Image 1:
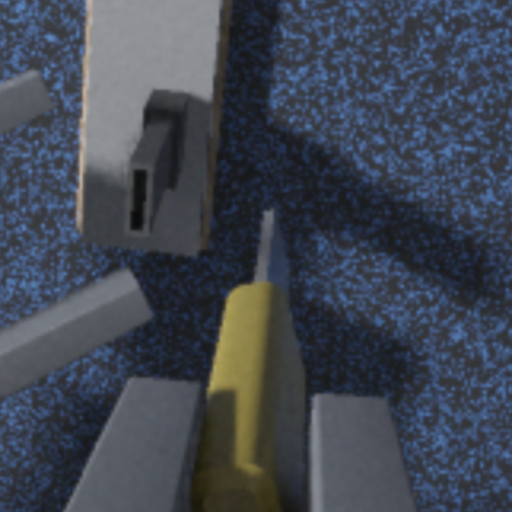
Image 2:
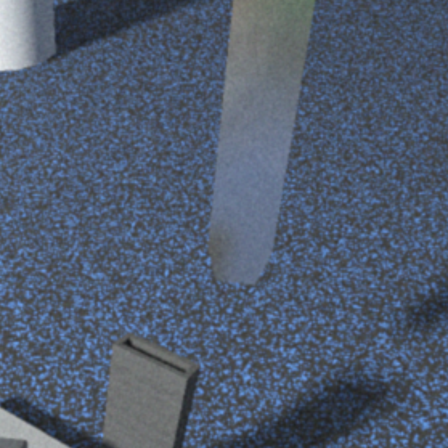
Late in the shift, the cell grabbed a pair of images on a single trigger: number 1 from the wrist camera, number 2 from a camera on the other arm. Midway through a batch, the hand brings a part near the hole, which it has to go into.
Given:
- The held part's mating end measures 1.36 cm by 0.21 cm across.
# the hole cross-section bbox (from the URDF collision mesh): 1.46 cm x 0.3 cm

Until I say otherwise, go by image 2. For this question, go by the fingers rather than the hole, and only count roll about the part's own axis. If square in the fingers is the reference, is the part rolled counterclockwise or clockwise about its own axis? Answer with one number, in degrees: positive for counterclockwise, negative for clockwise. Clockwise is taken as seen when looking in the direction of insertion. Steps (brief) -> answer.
Across its tip, its midline runs from (215, 279) to (255, 283)
Square in the fingers, that would run from (217, 276) to (253, 286)
So it's rolled about 17° counterclockwise
Final answer: 17
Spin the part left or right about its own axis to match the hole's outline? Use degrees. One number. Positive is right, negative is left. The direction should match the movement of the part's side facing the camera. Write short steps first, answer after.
Across its tip, its midline runs from (215, 279) to (255, 283)
Matched to the hole, that would run from (217, 276) to (253, 287)
So it's rolled about 20° right
Final answer: -20
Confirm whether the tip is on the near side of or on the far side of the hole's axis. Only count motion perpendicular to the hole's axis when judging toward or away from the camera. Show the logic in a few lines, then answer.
Image 2: tip at (235, 281), hole at (156, 354)
Image 1: tip at (277, 229), hole at (138, 200)
Let g be the gap along the axis, d the offset away from image 2's camera, and s the offset to the right in image 2
s ≈ 13.0 mm
In image 2 it looks 18.9 mm out along the axis: 0.8 g + 0.59 d - 0.04 s = 18.9
In image 1 it looks -5.8 mm out along the axis: 0.4 g - 0.58 d + 0.71 s = -5.8
Solving: g = 3.4 mm, d = 28.3 mm
Final answer: Far side
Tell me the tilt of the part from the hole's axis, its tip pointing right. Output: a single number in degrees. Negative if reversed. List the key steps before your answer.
Tip at (235, 281)
50 mm back along its center line: (269, 29)
If it were straight, that would be at (295, 32)
The difference has a component of 25.9 px left
At about 5.8 px/mm, that's 25.9 / 5.8 = 4.5 mm
Its back end leans asin(4.5 / 50) = 5° that way, so its tip points right
Final answer: 5
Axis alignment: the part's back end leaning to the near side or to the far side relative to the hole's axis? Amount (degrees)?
Far side, 1°
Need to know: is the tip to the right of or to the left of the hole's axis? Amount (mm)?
Right, 13.0 mm
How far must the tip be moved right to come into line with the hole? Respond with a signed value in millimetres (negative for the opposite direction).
-13.0
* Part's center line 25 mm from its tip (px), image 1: (274, 269)
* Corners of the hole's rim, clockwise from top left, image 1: (133, 169), (147, 170), (143, 231), (129, 230)
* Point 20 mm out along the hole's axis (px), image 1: (123, 237)
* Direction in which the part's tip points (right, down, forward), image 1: [0.12, -0.36, 0.93]
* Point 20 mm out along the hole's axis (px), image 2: (171, 265)
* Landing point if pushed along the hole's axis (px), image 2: (232, 294)
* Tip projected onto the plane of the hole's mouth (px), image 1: (278, 223)
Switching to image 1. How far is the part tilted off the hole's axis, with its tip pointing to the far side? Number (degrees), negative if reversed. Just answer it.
5
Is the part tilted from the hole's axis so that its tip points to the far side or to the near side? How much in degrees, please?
Far side, 5°
